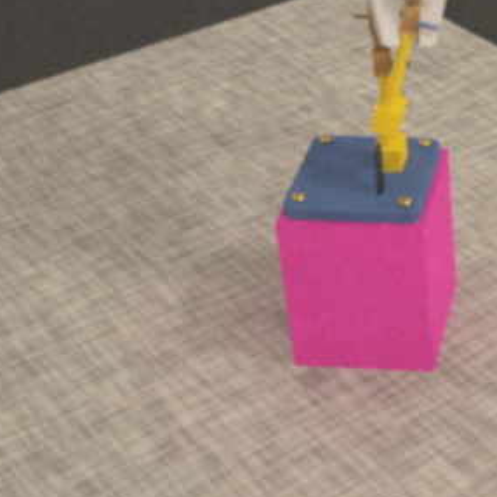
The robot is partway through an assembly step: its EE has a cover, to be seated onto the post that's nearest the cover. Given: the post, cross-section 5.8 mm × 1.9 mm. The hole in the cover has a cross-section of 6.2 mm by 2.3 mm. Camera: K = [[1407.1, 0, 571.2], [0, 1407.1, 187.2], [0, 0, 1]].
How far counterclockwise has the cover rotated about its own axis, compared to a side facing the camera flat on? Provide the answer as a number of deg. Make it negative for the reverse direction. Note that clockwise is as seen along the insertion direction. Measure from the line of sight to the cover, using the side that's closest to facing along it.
-3

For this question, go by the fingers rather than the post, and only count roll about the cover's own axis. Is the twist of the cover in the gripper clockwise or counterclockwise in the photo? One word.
clockwise

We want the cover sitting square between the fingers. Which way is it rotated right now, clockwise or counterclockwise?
Right now it's rotated clockwise, by 22°.

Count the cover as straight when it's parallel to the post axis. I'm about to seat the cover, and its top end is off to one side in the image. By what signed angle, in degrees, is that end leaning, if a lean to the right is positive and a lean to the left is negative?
15°

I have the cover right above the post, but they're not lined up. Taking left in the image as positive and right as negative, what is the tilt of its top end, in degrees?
-15°

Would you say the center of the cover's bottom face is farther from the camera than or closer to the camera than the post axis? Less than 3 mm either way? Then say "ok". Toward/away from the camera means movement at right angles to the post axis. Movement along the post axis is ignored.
ok

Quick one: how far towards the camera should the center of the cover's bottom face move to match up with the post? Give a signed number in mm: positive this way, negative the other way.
2

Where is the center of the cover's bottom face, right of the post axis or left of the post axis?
right

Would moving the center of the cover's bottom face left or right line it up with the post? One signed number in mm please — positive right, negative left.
-4

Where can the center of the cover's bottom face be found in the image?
(386, 126)

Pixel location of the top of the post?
(377, 147)

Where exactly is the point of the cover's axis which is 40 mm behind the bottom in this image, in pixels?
(408, 26)

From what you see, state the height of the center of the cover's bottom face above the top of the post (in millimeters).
7 mm

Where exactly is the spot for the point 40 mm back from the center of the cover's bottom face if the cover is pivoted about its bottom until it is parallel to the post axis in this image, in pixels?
(377, 23)

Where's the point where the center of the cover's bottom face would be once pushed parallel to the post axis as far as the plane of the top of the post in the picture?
(387, 144)
